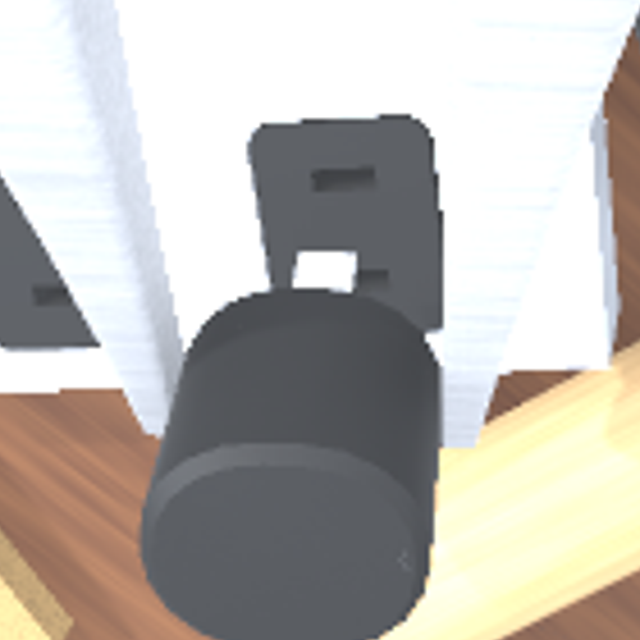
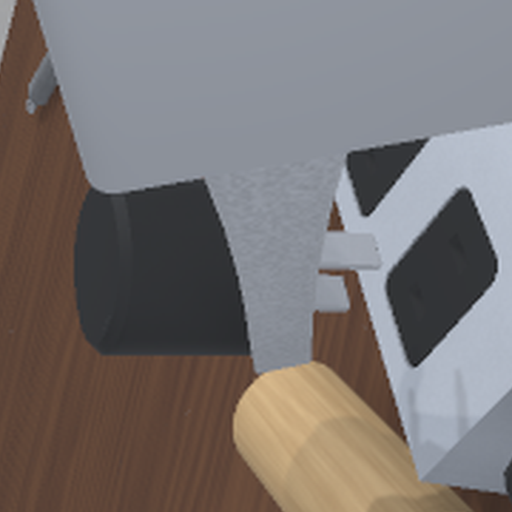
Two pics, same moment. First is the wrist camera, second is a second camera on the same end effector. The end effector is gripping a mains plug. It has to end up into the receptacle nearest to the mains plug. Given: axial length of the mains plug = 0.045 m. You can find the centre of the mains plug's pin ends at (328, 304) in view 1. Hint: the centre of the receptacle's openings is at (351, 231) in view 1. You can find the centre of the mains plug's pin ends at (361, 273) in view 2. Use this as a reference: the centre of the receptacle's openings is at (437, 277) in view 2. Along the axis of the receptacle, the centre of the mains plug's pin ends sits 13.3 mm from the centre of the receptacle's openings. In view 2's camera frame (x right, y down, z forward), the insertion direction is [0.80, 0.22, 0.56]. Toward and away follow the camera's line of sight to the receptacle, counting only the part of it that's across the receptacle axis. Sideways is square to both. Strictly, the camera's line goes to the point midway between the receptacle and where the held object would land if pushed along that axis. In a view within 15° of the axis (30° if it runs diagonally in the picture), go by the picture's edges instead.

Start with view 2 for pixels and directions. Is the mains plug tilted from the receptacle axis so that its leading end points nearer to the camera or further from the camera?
Nearer
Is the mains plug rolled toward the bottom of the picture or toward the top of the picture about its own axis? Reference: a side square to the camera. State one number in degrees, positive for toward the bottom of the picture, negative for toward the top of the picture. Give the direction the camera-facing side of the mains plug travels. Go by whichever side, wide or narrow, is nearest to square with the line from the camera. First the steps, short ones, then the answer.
Across its leading end, its midline runs from (357, 257) to (365, 289)
Square to the camera, that would run from (362, 254) to (360, 292)
So it's rolled about 34° toward the top of the picture
Answer: -34
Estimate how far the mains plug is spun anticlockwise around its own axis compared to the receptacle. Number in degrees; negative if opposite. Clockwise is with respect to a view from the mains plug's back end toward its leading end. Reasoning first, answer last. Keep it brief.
Across its leading end, its midline runs from (357, 257) to (365, 289)
Matched to the receptacle, that would run from (356, 259) to (367, 287)
So it's rolled about 9° clockwise
Answer: -9
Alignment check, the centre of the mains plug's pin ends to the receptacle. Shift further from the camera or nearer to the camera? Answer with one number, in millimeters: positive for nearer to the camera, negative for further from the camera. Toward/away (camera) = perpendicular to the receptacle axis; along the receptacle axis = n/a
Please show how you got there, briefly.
View 2: leading end at (361, 273), receptacle at (437, 277)
View 1: leading end at (328, 304), receptacle at (351, 231)
Let g be the gap along the axis, d the offset away from view 2's camera, and s the offset downward in view 2
s ≈ 2.6 mm
In view 2 it looks 12.5 mm out along the axis: 0.82 g + 0.57 d = 12.5
In view 1 it looks 8.4 mm out along the axis: 0.4 g + 0.89 d + 0.24 s = 8.4
Solving: g = 13.3 mm, d = 2.7 mm
Answer: 2.7
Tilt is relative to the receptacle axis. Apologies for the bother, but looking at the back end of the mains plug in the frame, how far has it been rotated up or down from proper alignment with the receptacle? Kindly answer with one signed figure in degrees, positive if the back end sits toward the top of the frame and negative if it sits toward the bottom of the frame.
-11°
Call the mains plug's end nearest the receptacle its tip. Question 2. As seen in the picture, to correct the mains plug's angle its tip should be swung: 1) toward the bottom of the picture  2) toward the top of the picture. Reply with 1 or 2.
1
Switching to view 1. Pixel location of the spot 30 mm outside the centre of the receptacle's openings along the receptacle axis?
(295, 331)
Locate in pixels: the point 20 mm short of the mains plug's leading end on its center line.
(311, 406)
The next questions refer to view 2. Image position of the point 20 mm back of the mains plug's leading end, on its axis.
(251, 268)
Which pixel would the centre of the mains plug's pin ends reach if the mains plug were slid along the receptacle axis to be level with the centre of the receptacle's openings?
(424, 289)
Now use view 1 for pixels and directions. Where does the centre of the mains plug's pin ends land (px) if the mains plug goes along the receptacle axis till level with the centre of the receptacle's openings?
(351, 262)
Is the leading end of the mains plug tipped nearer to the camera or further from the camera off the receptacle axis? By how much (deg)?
5 deg nearer
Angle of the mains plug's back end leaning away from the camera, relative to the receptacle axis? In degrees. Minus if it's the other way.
5
